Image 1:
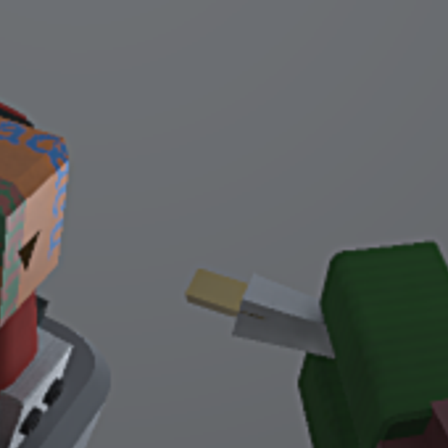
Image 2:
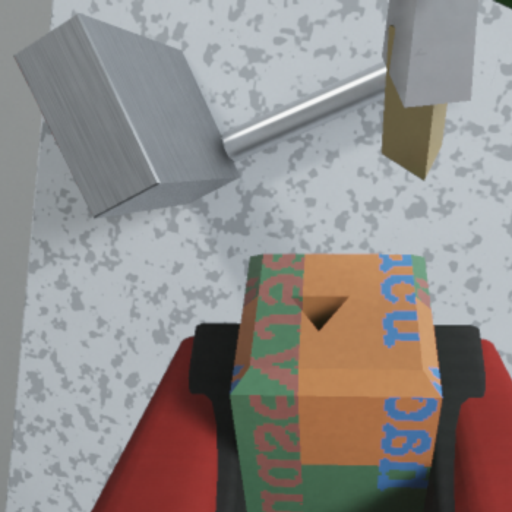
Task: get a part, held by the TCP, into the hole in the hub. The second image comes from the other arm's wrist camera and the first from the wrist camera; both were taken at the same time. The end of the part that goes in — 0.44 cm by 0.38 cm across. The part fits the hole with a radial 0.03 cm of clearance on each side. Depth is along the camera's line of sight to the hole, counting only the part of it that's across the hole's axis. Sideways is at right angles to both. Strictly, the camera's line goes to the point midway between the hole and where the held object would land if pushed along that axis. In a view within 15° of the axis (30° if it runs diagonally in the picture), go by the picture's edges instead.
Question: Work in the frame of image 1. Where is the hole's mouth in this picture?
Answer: [28, 250]
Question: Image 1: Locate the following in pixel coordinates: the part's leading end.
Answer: [190, 287]
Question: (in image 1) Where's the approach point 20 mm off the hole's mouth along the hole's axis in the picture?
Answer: [202, 309]
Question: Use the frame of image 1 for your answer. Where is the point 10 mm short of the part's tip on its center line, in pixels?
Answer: [274, 314]
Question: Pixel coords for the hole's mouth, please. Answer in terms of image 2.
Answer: [319, 307]
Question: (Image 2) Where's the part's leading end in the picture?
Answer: [415, 161]
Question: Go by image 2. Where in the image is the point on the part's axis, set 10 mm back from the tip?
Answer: [430, 18]
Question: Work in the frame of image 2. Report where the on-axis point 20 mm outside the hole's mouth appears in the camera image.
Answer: [317, 98]
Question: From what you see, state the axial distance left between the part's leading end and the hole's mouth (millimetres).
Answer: 17
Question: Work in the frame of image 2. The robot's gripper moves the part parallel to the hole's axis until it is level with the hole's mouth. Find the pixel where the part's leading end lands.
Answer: [399, 333]
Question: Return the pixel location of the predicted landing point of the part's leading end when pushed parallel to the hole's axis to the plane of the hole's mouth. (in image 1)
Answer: [54, 243]
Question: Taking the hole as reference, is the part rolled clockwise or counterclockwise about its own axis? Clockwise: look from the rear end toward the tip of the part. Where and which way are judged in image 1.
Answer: counterclockwise
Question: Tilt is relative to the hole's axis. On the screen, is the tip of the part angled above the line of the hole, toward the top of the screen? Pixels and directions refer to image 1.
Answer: Yes
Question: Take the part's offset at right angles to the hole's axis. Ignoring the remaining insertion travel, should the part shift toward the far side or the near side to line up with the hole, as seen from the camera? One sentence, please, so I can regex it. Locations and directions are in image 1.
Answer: It should shift toward the near side.
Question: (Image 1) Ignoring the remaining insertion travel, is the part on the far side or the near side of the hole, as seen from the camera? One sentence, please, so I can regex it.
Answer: It is on the far side.
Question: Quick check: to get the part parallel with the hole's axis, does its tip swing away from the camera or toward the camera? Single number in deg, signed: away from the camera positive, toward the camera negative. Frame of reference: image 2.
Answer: -2
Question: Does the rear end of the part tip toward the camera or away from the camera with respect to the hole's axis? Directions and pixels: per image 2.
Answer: toward
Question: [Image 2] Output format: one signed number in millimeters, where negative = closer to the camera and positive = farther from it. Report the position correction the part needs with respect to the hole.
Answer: 3
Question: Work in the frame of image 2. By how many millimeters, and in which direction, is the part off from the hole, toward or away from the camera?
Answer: 3 mm toward the camera
